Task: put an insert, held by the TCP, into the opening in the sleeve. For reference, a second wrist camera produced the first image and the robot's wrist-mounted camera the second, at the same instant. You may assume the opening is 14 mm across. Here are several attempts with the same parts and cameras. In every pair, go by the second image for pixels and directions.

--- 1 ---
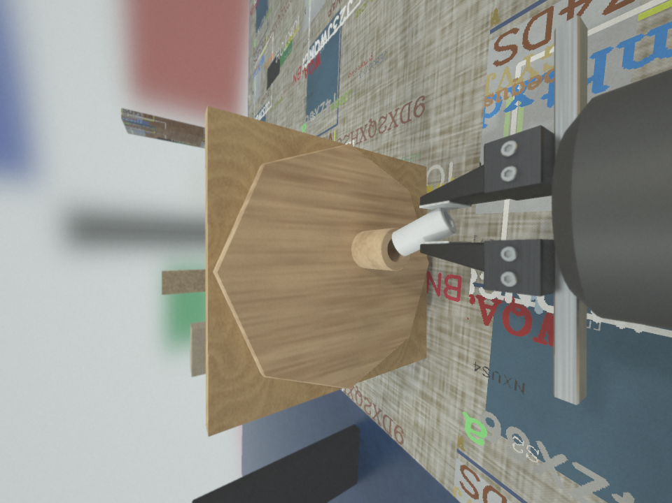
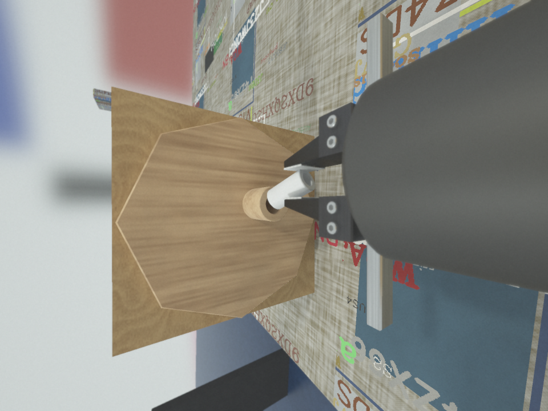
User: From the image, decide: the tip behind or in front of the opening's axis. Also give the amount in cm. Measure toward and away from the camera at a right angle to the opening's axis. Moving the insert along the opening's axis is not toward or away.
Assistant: In front, 0.31 cm
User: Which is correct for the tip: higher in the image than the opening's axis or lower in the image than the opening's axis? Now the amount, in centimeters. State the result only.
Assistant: Higher, 0.30 cm
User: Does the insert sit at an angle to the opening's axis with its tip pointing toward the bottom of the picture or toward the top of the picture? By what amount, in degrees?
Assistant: Down, 23°
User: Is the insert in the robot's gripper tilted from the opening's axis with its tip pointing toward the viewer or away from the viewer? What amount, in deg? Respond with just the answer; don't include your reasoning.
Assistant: Toward, 15°
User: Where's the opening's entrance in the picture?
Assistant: (274, 203)
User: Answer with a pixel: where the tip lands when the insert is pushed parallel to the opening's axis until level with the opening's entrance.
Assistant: (270, 199)

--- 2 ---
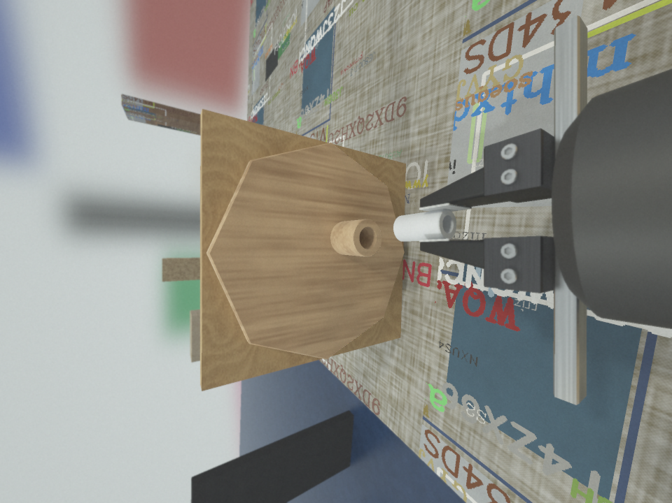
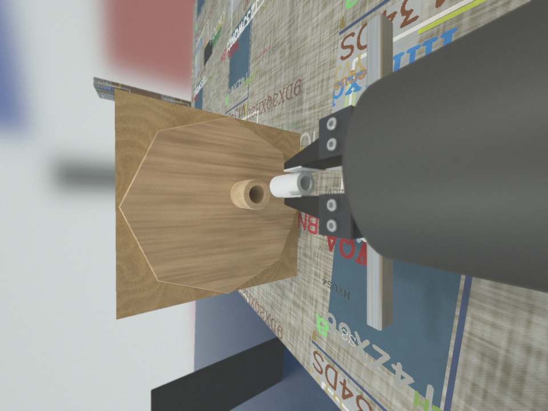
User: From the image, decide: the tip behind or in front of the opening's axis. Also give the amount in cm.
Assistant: Behind, 0.12 cm
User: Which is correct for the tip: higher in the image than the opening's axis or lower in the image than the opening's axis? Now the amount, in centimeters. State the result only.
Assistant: Higher, 0.50 cm
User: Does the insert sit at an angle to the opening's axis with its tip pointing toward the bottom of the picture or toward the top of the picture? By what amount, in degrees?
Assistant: Down, 2°
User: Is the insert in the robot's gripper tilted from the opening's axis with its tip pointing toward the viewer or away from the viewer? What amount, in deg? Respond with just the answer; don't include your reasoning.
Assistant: 0°
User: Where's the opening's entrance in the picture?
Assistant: (257, 194)
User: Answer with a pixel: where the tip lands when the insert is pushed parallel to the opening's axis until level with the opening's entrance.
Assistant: (258, 187)

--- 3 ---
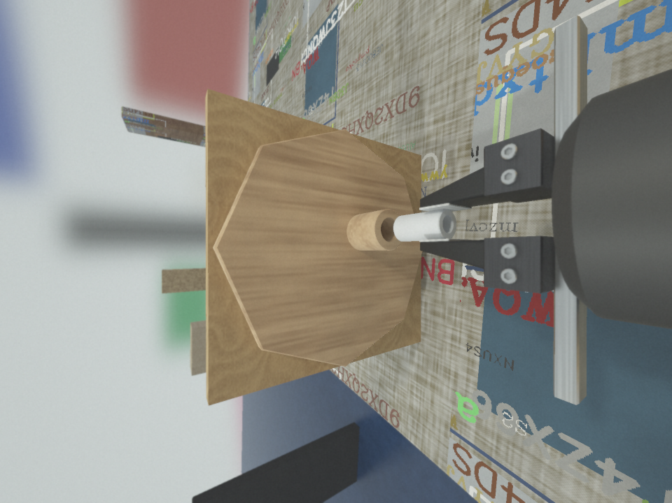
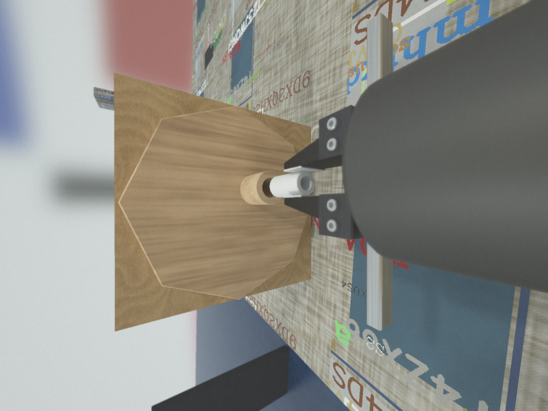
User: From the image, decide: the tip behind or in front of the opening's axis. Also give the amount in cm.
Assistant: 0.00 cm
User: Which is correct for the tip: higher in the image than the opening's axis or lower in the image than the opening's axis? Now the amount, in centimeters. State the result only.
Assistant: 0.00 cm
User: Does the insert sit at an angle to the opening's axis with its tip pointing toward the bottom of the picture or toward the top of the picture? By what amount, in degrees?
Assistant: 0°
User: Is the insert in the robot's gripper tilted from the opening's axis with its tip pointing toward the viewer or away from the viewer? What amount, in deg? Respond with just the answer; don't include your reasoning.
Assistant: 0°
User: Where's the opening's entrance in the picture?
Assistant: (271, 187)
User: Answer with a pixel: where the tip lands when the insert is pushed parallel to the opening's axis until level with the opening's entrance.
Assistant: (271, 187)

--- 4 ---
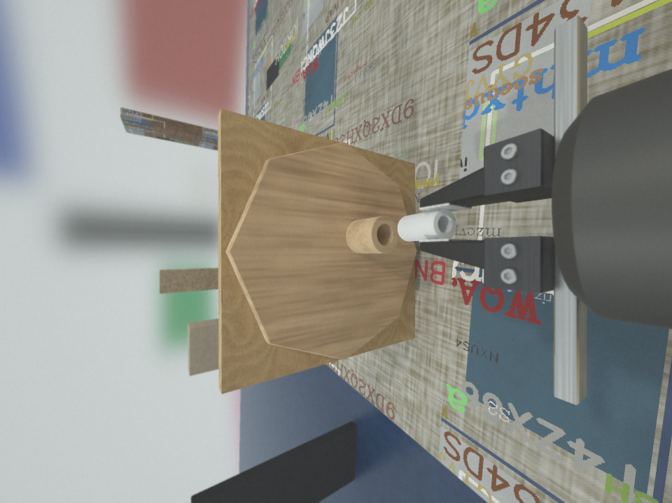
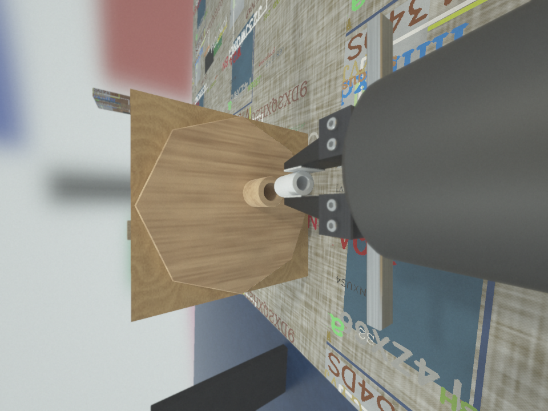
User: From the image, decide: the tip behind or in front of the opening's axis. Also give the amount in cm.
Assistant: In front, 0.39 cm
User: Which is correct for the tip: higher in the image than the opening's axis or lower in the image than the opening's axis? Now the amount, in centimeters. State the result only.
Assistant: Higher, 0.26 cm
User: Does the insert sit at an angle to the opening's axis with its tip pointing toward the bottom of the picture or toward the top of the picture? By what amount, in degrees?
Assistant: Down, 1°
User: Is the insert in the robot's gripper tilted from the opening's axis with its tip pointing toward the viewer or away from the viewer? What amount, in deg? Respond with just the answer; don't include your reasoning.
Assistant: Away, 13°
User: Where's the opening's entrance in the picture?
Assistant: (271, 191)
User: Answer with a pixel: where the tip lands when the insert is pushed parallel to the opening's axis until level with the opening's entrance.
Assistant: (266, 188)

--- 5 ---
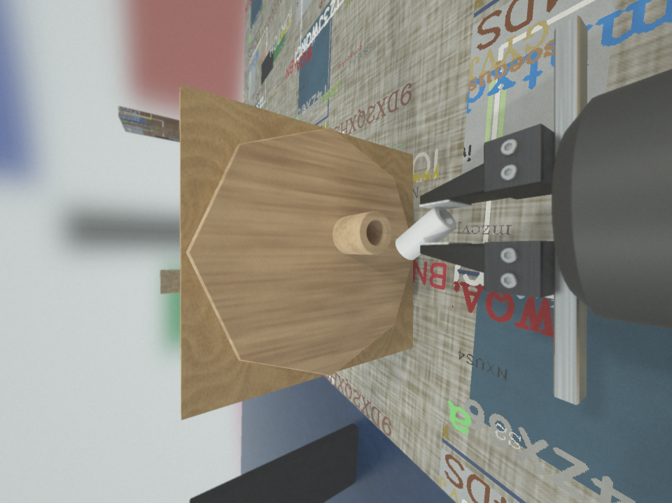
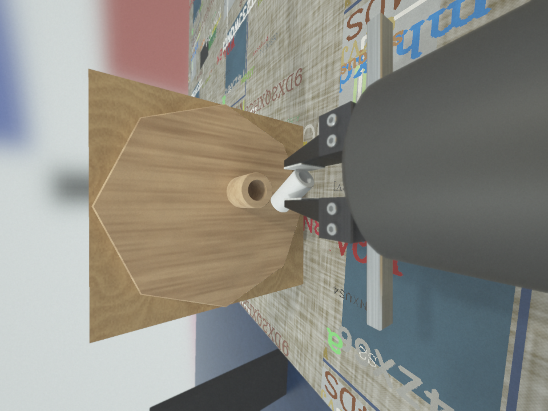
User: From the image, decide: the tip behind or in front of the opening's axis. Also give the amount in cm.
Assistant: Behind, 0.98 cm
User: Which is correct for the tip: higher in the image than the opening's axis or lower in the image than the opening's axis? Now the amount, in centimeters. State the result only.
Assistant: Lower, 0.92 cm
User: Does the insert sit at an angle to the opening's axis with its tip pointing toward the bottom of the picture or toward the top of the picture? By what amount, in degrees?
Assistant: Down, 32°
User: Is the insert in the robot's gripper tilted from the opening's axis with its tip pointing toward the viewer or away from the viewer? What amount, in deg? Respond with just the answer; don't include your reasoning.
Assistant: Toward, 5°
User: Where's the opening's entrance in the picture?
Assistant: (257, 190)
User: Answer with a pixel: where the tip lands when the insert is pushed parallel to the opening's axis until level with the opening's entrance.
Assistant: (271, 203)

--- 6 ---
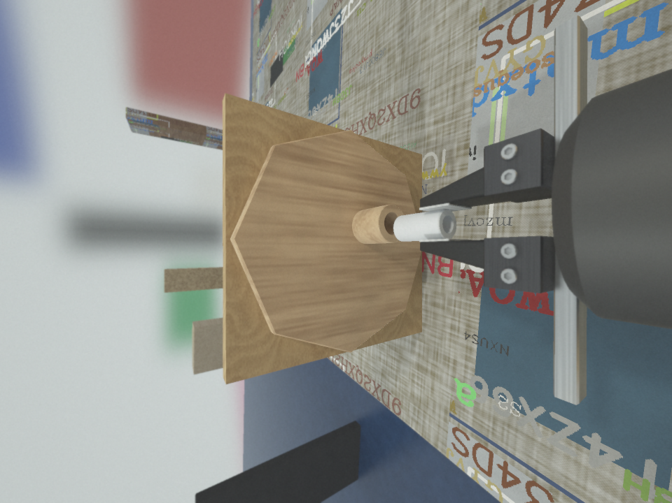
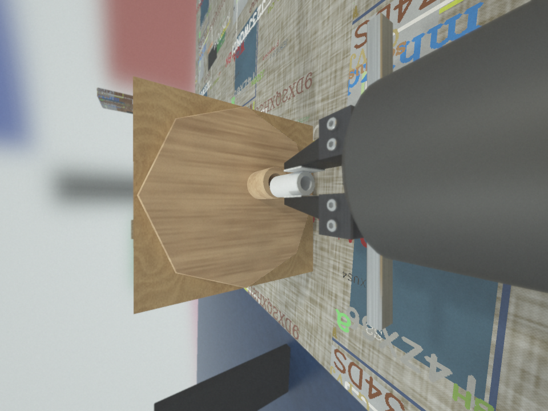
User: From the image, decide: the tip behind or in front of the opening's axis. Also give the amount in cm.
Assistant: In front, 0.95 cm
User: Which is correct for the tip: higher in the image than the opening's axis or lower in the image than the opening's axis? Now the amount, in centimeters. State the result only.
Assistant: Lower, 0.30 cm
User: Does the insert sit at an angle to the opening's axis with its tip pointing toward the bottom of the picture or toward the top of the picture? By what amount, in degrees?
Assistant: 0°
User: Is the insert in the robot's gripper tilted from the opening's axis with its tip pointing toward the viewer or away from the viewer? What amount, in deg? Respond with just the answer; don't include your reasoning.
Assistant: 0°
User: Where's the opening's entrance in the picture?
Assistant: (276, 182)
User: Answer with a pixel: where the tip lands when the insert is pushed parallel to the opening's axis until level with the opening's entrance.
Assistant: (266, 188)
